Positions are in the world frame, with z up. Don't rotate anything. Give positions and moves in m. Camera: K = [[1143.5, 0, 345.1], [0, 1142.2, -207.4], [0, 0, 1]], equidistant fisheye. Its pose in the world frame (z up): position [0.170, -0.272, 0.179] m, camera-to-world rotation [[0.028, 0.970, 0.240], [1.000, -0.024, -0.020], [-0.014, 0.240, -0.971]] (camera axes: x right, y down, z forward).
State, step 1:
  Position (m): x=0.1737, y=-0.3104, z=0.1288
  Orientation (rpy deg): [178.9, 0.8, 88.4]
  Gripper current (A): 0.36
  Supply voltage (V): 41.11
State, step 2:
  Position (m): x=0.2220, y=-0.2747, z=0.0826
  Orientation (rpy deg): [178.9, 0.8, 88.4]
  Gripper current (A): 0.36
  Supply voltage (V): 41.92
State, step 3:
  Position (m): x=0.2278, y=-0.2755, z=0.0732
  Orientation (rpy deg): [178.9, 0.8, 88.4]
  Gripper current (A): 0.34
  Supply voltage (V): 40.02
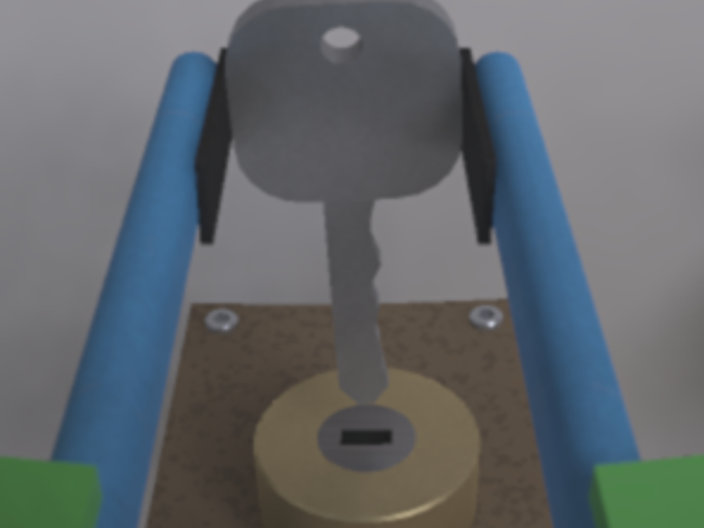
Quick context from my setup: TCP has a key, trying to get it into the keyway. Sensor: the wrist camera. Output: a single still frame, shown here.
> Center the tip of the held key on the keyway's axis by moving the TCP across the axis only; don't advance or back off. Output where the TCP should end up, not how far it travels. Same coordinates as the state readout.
x=0.2278, y=-0.2755, z=0.0740
